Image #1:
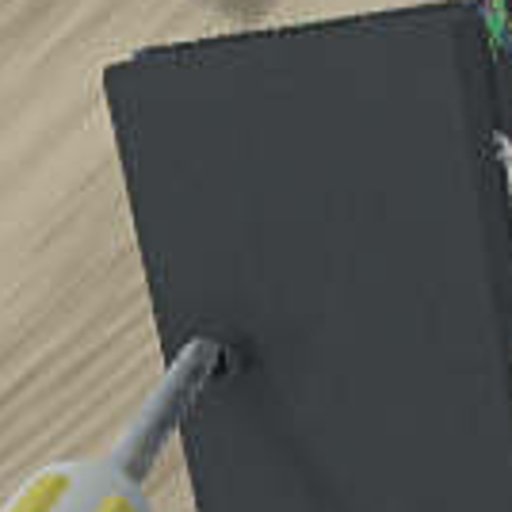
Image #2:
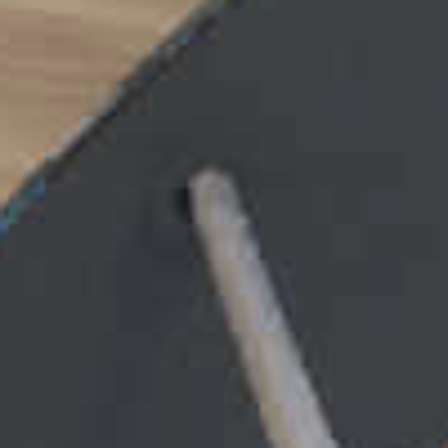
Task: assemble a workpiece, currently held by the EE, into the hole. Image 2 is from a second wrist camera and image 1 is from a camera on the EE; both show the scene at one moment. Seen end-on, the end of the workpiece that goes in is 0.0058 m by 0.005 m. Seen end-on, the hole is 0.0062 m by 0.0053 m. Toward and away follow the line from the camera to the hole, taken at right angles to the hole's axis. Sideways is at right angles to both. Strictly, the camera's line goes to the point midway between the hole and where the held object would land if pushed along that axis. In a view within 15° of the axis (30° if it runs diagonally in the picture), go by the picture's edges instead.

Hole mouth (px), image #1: x=212, y=364
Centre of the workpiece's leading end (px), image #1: x=202, y=352
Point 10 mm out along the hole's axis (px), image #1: x=183, y=382
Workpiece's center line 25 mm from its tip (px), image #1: x=173, y=395
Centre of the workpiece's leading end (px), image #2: x=209, y=189
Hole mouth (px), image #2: x=194, y=200
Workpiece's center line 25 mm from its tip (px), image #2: x=241, y=281
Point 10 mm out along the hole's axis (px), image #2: x=189, y=217
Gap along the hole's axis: 2 mm
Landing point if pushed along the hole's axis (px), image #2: x=210, y=185
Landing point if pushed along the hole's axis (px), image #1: x=208, y=348
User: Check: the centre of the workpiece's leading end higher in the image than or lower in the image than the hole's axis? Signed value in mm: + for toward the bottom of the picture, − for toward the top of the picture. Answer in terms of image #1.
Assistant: -2
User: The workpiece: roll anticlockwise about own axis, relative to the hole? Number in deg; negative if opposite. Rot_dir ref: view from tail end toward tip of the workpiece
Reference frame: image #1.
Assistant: -9
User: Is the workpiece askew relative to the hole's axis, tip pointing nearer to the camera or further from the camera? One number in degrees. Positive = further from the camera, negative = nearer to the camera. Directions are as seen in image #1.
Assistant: +16
